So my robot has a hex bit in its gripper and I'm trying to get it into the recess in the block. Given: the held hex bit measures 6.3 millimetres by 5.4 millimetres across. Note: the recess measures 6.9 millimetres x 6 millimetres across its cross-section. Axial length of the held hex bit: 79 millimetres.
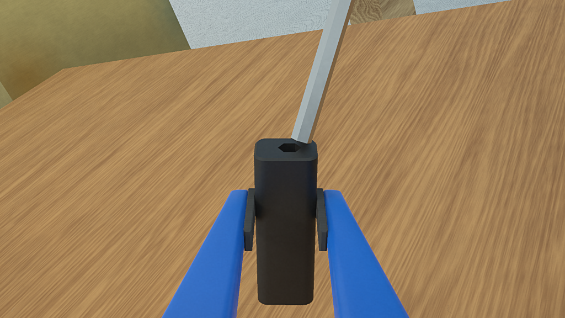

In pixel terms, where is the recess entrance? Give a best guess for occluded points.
(289, 147)

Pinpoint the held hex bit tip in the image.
(300, 141)

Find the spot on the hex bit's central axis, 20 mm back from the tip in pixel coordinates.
(320, 75)

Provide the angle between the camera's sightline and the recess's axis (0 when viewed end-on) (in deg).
65

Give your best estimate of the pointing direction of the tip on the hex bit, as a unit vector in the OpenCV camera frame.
[-0.28, 0.94, 0.18]

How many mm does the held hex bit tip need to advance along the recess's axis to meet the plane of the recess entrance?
1.1 mm

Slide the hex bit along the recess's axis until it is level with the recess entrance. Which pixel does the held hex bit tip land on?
(300, 144)

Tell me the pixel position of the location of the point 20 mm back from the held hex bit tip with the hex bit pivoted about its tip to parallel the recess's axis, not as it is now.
(301, 75)

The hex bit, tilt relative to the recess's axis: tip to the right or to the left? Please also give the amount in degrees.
16° left

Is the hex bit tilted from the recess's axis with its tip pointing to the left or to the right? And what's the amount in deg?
16° left

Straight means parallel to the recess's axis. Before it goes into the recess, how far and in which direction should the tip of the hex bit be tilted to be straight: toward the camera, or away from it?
16° away from the camera

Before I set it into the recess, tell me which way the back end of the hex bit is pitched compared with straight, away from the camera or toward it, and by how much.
Away from the camera by 16°
